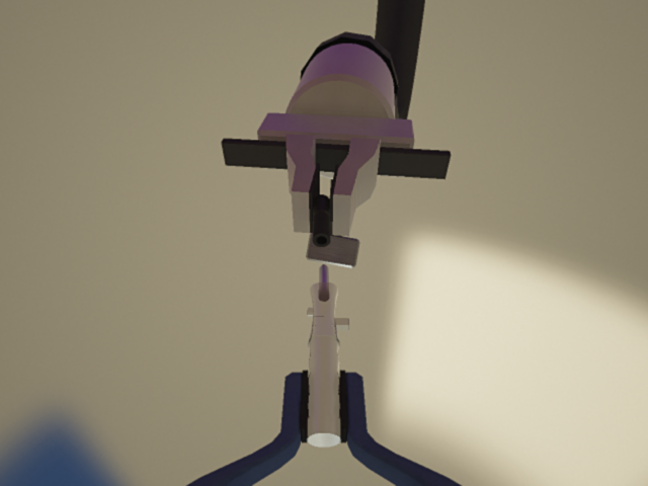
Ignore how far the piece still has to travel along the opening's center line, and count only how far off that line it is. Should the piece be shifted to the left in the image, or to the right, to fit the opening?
It should be shifted to the left.
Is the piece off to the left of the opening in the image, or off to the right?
It's off to the right.
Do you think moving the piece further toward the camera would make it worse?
No
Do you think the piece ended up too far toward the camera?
No
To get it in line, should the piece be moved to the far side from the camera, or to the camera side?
To the camera side, 4 mm.
